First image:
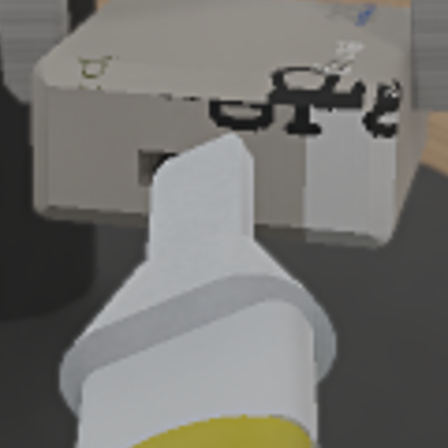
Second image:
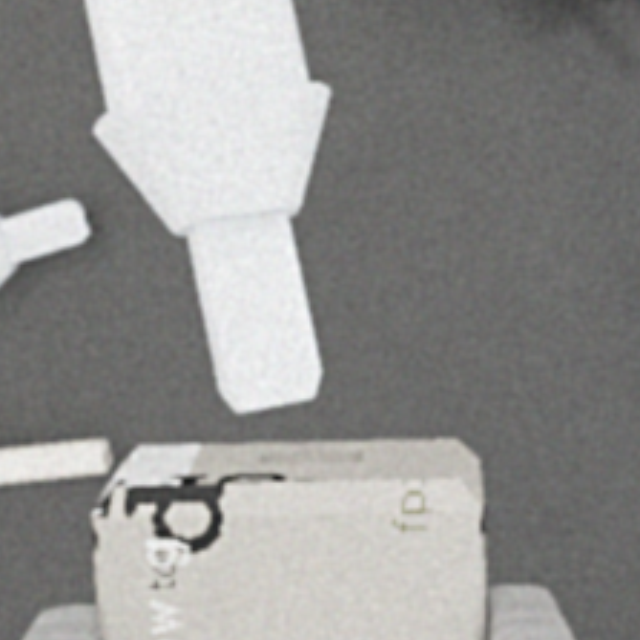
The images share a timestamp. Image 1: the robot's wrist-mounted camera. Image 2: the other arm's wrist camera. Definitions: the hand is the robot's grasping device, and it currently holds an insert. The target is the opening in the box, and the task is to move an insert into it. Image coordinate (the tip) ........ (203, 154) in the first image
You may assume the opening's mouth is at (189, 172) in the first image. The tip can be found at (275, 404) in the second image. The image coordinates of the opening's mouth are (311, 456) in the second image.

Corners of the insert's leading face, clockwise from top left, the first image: (165, 160), (231, 132), (241, 147), (176, 176)
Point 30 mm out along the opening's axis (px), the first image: (102, 290)
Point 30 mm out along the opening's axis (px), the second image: (297, 134)
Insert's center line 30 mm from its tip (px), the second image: (208, 86)
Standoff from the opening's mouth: 6.2 mm
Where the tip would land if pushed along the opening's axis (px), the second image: (278, 470)
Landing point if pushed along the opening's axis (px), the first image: (218, 134)

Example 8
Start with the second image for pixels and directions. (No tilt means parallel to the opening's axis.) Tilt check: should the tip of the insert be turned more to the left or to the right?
left

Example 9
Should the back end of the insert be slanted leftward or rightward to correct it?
It should be slanted rightward.

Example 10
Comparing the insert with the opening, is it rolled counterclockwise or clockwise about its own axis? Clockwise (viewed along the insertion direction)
Counterclockwise

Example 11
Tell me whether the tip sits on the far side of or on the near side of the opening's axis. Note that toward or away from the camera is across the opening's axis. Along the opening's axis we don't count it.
Near side

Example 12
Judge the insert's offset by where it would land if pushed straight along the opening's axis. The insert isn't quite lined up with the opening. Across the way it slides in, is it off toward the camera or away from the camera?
toward

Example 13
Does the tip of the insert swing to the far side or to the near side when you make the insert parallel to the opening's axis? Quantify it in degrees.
Far side, 19°

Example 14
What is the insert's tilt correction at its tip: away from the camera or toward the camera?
The tip needs 19° away from the camera.
